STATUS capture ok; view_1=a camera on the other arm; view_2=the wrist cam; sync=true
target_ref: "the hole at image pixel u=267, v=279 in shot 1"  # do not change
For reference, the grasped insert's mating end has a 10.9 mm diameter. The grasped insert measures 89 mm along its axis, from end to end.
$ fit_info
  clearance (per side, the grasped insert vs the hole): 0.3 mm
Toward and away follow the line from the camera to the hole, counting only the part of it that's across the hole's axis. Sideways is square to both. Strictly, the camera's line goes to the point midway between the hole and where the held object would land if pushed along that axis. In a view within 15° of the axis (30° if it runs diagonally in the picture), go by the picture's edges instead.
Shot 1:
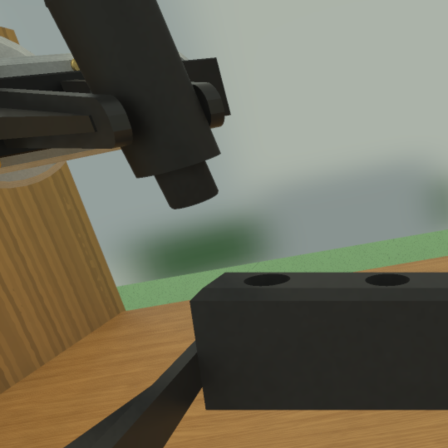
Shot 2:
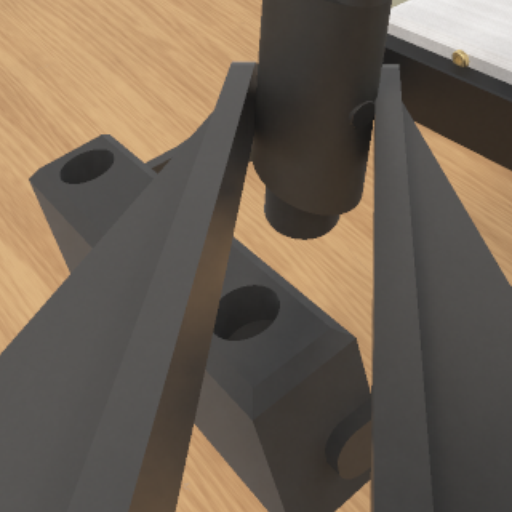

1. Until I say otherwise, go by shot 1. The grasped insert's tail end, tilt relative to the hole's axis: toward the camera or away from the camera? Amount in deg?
toward, 6°
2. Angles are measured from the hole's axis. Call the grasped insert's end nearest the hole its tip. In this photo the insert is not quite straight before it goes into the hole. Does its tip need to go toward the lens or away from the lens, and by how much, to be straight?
Toward the lens, 6°
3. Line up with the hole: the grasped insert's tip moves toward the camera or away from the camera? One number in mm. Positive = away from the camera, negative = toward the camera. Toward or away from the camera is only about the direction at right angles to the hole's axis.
+4
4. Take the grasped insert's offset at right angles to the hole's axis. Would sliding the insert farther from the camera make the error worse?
No
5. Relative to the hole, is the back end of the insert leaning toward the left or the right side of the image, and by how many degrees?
Toward the left side, 17 degrees
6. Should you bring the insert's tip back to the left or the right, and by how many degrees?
The left, 17°
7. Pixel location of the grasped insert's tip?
(195, 200)
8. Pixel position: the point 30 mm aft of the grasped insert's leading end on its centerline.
(126, 53)
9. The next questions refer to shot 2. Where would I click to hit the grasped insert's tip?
(302, 213)
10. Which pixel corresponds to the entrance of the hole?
(244, 312)
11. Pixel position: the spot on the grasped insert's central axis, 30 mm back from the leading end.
(321, 38)
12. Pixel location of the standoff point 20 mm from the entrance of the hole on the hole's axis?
(212, 215)
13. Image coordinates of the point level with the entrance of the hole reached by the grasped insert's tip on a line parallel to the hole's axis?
(330, 317)
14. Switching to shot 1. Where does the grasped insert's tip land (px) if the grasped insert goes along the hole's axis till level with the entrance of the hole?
(207, 289)
